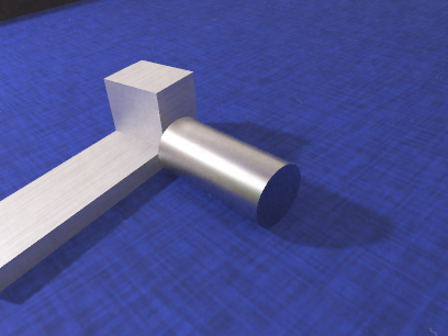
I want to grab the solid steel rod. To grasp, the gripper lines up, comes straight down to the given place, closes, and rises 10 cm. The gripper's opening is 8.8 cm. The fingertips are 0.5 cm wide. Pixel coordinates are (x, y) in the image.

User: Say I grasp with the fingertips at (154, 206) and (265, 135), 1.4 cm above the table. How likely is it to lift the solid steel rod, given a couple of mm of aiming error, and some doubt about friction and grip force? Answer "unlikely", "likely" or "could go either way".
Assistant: likely
